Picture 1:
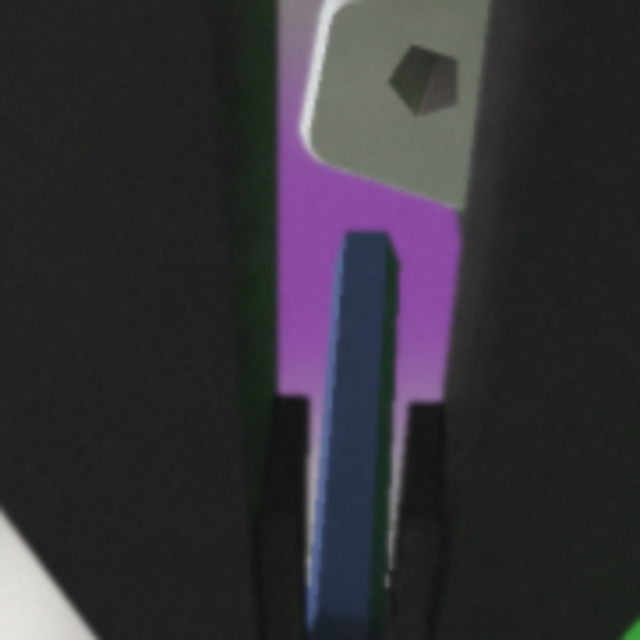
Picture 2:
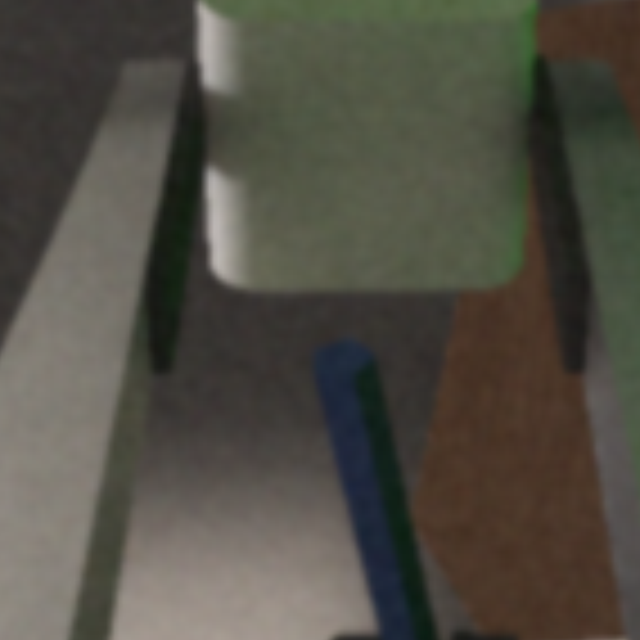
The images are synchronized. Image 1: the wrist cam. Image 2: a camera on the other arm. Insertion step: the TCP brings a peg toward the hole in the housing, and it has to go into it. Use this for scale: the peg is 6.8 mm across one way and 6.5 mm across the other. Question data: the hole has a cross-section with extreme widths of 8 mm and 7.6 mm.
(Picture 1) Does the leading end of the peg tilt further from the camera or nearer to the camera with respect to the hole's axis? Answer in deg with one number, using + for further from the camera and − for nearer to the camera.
4

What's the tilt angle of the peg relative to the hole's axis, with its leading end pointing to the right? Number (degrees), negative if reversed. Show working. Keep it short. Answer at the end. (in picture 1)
Leading end at (367,254)
30 mm back along its center line: (354,469)
If it were straight, that would be at (294,470)
The difference has a component of 55.5 px to the right
At about 10.99 px/mm, that's 55.5 / 10.99 = 5.1 mm
Its back end leans asin(5.1 / 30) = 10° that way, so its leading end points to the left
Answer: -10

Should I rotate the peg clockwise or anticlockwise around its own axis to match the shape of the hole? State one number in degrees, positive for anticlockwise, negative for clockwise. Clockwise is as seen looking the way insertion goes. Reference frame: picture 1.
-15

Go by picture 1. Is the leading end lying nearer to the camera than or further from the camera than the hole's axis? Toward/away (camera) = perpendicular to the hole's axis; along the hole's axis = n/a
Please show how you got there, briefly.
Picture 1: leading end at (367,254), hole at (426,82)
Picture 2: leading end at (341,358), hole at (343,251)
Let g be the gap along the axis, d the offset away from picture 1's camera, and s the offset to the right in picture 1
s ≈ 0.0 mm
In picture 1 it looks 16.5 mm out along the axis: 0.55 g + 0.83 d = 16.5
In picture 2 it looks 11.3 mm out along the axis: 0.78 g - 0.63 d - 0.03 s = 11.3
Solving: g = 19.9 mm, d = 6.7 mm
Answer: further
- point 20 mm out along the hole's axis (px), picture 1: (385,203)
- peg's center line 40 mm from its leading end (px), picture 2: (403,620)
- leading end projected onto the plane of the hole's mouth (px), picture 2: (339,209)
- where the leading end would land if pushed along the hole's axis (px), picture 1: (407,136)

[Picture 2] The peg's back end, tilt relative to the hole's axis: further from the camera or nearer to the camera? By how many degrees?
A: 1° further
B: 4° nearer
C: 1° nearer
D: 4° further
B

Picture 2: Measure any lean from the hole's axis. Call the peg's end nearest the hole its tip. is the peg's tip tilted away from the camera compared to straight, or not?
yes
